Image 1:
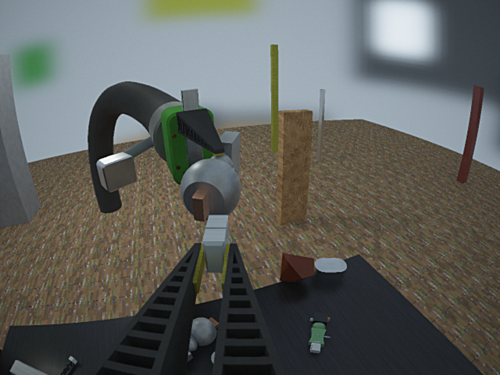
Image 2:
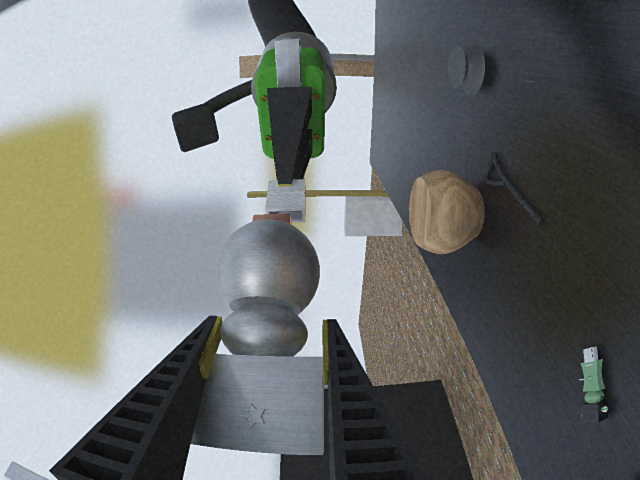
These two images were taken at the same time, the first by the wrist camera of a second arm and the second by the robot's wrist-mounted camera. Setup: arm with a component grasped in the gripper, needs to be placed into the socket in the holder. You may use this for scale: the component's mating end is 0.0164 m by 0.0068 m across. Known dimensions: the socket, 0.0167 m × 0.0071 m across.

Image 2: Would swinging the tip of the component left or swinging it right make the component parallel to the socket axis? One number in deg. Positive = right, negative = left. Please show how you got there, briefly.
Tip at (272, 218)
50 mm back along its center line: (263, 329)
If it were straight, that would be at (264, 321)
The difference has a component of 1.5 px left
At about 2.77 px/mm, that's 1.5 / 2.77 = 0.5 mm
Its back end leans asin(0.5 / 50) = 1° that way, so its tip points right
=> -1

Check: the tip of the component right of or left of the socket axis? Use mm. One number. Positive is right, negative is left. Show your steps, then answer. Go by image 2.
Tip at (272, 218), socket at (285, 216)
Gap along the axis ≈ 15.0 mm
Pushed straight in, it lands at (275, 195)
Its miss has a component of 12.2 px left
Scale that way ≈ 2.06 px/mm
Offset = 12.2 / 2.06 = 5.9 mm
=> -5.9

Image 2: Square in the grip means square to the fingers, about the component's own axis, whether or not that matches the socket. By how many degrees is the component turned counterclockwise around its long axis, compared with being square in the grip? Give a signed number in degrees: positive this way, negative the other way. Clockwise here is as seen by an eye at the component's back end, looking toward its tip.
3

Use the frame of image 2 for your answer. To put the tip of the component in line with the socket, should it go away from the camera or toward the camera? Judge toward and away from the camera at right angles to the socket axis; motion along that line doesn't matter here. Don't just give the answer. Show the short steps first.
Image 2: tip at (272, 218), socket at (285, 216)
Image 1: tip at (198, 210), socket at (219, 230)
Let g be the gap along the axis, d the offset away from image 2's camera, and s the offset to the right in image 2
s ≈ -5.9 mm
In image 2 it looks 1.3 mm out along the axis: 0.71 g + 0.7 d + 0.02 s = 1.3
In image 1 it looks -14.4 mm across the axis (right is positive): 0.94 d + 0.34 s = -14.4
Solving: g = 15.0 mm, d = -13.2 mm
=> away

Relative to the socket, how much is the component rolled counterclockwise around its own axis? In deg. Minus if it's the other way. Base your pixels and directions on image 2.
3

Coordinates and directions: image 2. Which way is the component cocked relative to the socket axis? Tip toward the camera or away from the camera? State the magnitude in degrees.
toward, 9°

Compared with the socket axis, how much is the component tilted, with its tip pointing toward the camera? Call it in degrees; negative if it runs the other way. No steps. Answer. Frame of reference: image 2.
9

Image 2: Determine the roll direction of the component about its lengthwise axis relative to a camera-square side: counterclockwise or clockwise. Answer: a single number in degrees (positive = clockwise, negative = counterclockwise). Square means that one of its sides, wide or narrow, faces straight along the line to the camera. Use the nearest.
-13
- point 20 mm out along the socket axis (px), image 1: (222, 211)
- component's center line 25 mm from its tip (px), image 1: (210, 190)
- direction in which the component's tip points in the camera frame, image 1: [-0.15, 0.45, -0.88]
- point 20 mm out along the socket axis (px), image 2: (284, 247)
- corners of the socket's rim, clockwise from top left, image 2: (268, 211), (302, 210), (302, 220), (269, 221)
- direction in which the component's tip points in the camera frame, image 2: [0.00, -0.85, 0.52]
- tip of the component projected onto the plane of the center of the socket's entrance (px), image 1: (193, 224)
